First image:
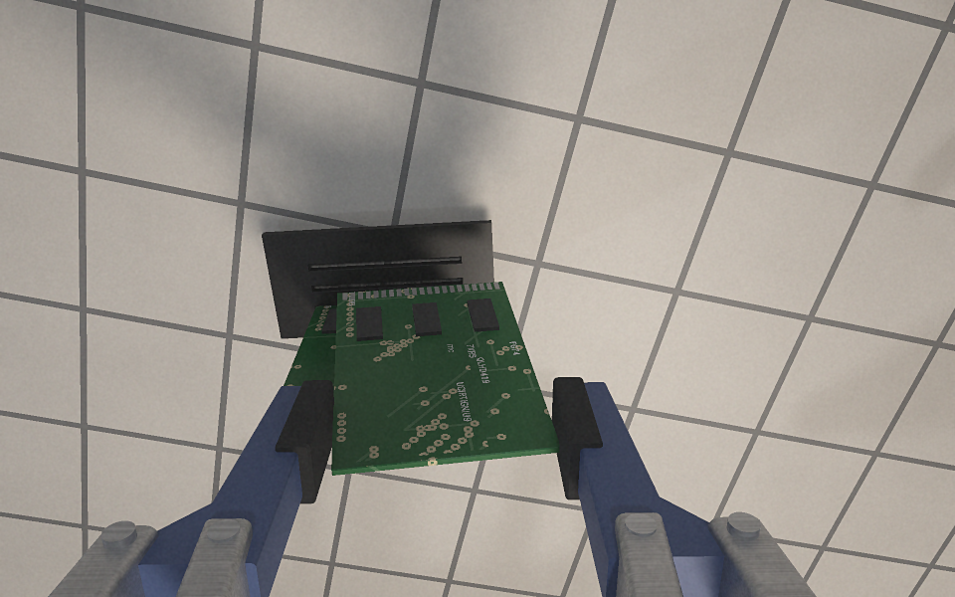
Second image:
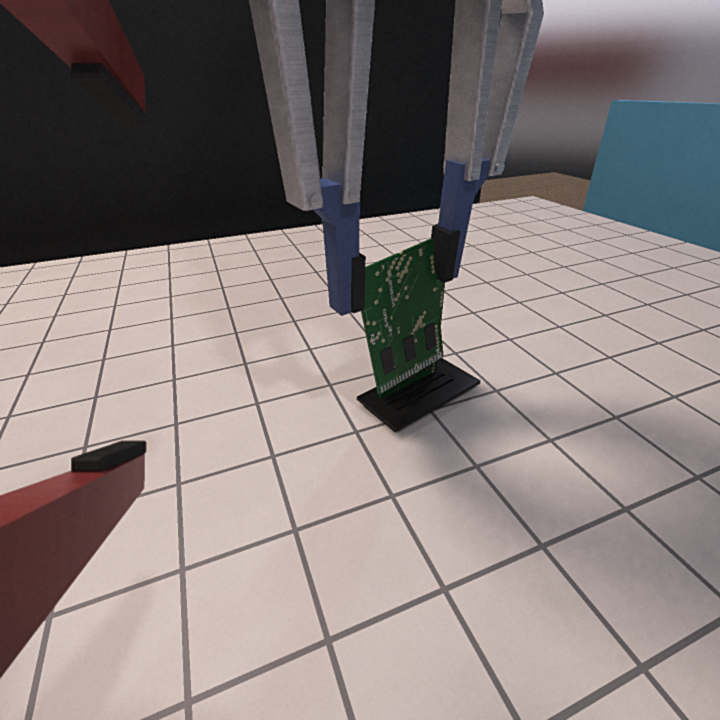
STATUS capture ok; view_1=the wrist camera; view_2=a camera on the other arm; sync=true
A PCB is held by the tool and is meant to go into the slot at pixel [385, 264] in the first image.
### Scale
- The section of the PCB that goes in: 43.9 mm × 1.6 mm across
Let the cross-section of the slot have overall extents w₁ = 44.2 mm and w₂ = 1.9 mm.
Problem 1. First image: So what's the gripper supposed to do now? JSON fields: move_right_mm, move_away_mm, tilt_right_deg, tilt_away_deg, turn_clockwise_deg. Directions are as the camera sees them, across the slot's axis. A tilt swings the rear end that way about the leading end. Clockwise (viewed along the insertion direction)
{"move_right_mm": -11.1, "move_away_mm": 2.9, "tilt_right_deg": -8, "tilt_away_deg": -4, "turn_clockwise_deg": -3}
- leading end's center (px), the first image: [421, 289]
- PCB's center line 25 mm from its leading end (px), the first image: [429, 342]
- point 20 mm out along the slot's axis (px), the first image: [377, 293]
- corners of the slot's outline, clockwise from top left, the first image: [308, 265], [460, 256], [461, 263], [309, 271]
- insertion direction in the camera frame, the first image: [-0.02, -0.43, 0.90]
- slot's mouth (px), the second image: [425, 394]
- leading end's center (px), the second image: [411, 374]
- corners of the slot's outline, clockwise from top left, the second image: [394, 409], [451, 378], [453, 380], [397, 411]
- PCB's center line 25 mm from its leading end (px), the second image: [406, 333]
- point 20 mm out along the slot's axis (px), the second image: [427, 364]
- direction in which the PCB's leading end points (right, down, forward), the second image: [0.18, 0.82, 0.54]
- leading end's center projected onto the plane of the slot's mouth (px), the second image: [410, 402]
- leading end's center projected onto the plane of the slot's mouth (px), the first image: [424, 262]
